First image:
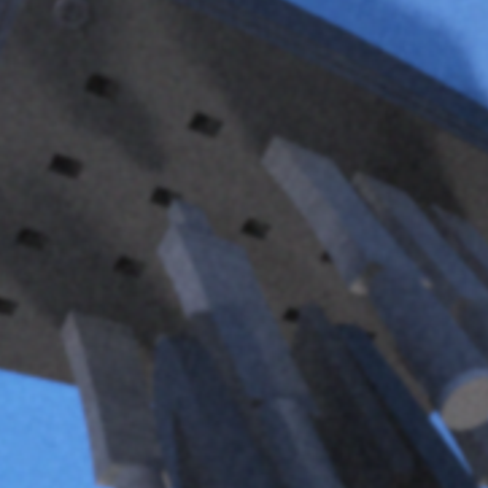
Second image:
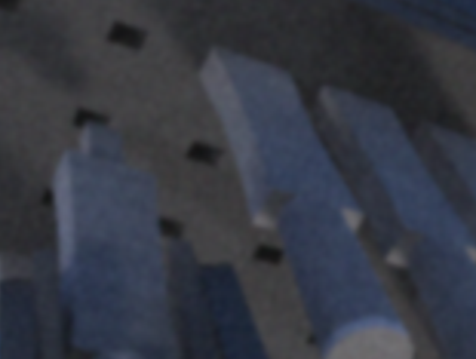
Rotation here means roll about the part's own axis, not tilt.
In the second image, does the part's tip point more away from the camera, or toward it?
away
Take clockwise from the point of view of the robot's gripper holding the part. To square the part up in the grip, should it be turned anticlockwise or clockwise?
anticlockwise
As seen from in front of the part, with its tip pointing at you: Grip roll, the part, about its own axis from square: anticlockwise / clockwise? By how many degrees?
22 degrees anticlockwise
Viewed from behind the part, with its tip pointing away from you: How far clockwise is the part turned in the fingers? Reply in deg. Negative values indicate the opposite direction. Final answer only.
22
